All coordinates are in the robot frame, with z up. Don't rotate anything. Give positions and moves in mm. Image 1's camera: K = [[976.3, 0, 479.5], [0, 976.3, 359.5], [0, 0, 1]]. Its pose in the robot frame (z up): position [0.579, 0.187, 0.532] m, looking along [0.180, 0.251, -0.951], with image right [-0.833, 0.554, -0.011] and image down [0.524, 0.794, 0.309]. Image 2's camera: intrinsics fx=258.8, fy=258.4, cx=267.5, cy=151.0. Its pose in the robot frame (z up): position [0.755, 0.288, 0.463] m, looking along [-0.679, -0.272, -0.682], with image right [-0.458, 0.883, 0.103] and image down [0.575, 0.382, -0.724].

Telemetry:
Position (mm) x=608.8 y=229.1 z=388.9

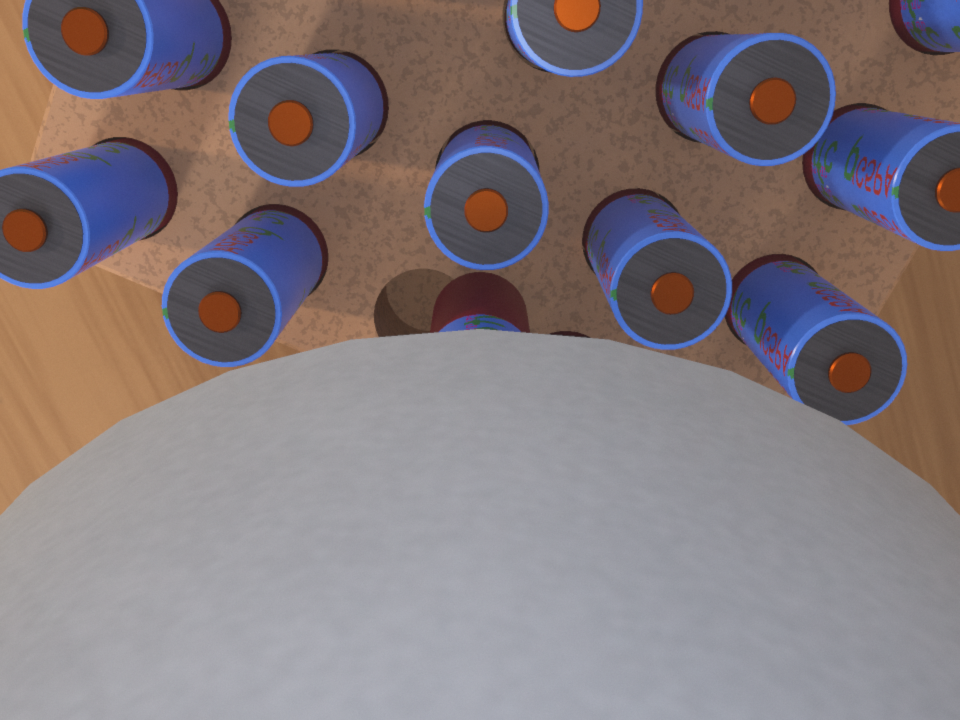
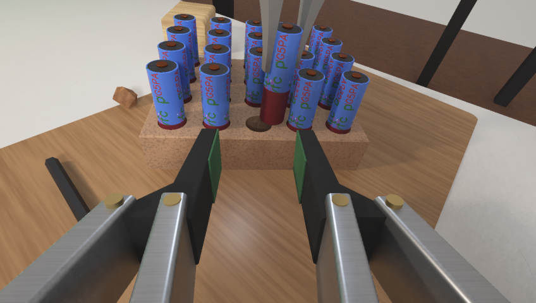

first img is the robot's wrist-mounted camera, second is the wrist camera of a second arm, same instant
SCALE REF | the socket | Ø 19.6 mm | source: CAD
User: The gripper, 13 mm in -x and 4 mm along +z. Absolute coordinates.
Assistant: x=595.8 y=229.1 z=392.9

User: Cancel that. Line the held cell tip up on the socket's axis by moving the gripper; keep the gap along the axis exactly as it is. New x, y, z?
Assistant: x=618.3 y=223.5 z=388.9
